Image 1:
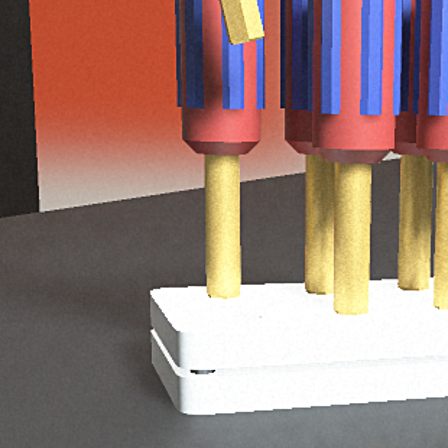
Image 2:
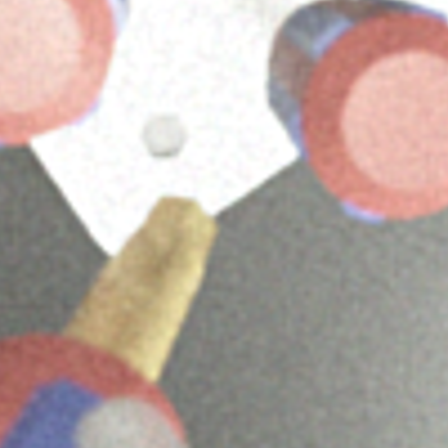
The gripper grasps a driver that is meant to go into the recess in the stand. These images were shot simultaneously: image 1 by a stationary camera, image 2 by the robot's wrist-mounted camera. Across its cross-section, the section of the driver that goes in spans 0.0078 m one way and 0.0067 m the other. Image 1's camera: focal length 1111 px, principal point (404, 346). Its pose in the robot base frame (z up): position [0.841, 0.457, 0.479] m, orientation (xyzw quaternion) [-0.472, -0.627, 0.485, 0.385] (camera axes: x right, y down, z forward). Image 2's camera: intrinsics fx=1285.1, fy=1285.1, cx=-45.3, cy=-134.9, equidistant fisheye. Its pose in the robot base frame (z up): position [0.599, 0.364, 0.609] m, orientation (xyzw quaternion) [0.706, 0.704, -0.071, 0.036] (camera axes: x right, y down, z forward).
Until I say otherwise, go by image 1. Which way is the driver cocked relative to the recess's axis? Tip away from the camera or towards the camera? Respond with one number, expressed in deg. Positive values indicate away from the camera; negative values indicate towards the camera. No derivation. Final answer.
2
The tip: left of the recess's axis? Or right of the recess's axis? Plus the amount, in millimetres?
0.9 mm right
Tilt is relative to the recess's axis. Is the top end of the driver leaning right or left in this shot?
Left.
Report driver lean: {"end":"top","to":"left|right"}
{"end":"top","to":"left"}
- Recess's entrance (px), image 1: (245, 317)
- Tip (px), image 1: (247, 41)
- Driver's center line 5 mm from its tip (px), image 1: (241, 16)
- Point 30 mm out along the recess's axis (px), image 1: (243, 173)
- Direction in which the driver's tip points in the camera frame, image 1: [0.19, 0.94, 0.30]
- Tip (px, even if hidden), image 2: (178, 224)
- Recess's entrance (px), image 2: (164, 136)
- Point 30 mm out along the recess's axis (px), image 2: (167, 177)
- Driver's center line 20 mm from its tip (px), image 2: (135, 305)
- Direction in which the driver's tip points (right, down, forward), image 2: [0.34, -0.08, 0.94]
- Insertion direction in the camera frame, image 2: [0.15, 0.05, 0.99]
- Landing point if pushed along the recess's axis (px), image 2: (170, 133)
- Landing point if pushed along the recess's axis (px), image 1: (249, 316)
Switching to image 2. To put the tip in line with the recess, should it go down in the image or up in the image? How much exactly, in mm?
0.4 mm down
